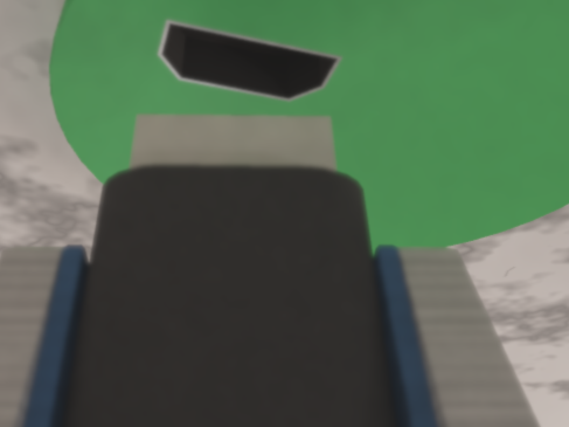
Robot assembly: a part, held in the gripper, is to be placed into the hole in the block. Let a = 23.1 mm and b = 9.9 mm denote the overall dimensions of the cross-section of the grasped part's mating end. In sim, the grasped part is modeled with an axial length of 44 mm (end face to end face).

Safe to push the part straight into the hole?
Not yet. Roll the part 15 degrees clockwise, as seen from its tail end. Move the part 1 mm right. Then slide it straight in.

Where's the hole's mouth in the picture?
(245, 65)

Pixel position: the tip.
(233, 137)

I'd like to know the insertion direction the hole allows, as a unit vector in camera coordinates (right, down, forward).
[0.03, -0.76, 0.65]

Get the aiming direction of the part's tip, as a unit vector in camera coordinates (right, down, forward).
[0.01, -0.76, 0.64]

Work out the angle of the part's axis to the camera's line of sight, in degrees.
55 degrees

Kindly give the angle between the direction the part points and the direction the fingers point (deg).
7 degrees

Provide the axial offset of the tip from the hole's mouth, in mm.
13 mm

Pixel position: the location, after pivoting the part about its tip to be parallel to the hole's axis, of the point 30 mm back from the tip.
(225, 398)

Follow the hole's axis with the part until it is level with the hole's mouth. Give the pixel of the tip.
(235, 63)
